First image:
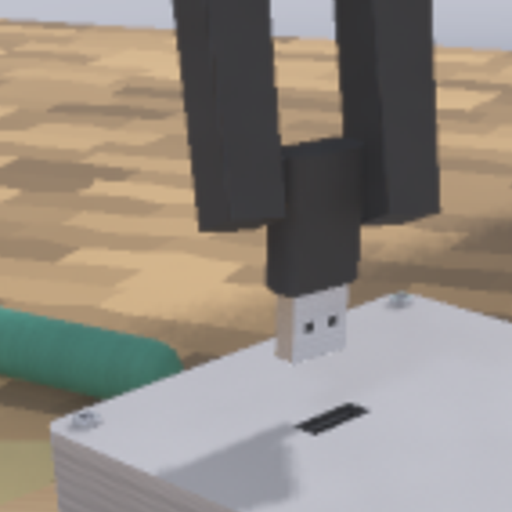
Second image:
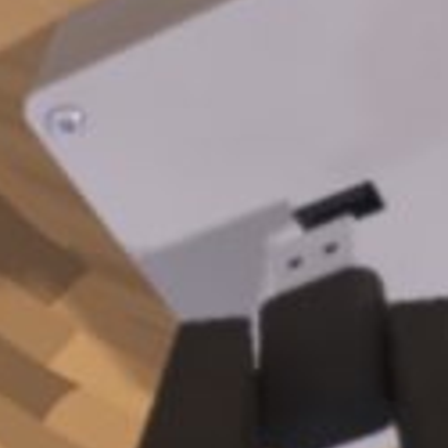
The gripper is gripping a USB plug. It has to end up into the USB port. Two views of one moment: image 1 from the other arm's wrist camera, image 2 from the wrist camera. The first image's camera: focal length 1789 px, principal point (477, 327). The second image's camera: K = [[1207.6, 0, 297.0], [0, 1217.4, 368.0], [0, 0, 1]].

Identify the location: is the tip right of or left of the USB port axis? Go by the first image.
left
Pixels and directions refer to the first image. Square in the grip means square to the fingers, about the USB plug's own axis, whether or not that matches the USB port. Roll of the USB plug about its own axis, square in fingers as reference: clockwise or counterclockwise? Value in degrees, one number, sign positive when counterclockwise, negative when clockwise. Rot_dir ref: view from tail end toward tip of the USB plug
23
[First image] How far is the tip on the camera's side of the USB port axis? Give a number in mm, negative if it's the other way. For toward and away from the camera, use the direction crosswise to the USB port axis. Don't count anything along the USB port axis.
-2.1
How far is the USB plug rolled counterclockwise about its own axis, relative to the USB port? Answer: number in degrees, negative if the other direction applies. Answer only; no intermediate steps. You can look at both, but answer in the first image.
-1
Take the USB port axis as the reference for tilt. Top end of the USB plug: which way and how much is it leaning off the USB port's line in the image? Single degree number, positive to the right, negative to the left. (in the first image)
5°
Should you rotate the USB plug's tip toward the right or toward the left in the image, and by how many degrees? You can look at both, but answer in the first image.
Toward the right, 5°
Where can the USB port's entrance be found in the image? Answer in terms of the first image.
(332, 418)
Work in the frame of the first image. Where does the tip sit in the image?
(310, 353)
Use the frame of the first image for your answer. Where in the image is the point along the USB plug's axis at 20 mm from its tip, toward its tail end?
(314, 236)
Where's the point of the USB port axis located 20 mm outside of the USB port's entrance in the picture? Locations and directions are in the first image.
(326, 304)
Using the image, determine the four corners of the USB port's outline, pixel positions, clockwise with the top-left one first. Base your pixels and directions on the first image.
(295, 426), (349, 403), (368, 411), (315, 434)
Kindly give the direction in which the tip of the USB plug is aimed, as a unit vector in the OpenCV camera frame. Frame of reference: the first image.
[-0.06, 0.94, 0.34]
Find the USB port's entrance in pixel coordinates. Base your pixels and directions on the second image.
(339, 209)
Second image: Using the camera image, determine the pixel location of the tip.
(318, 240)
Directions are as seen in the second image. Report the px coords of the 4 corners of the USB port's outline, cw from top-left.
(294, 212), (370, 182), (383, 207), (309, 235)
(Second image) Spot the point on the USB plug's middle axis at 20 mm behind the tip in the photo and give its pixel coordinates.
(323, 341)
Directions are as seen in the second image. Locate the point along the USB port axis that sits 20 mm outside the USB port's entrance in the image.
(333, 299)
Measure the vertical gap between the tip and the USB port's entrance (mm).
11.0
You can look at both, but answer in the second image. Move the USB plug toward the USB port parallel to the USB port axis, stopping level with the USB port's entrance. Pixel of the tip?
(322, 193)
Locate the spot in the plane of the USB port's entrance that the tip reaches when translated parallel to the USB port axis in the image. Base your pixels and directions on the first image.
(313, 414)
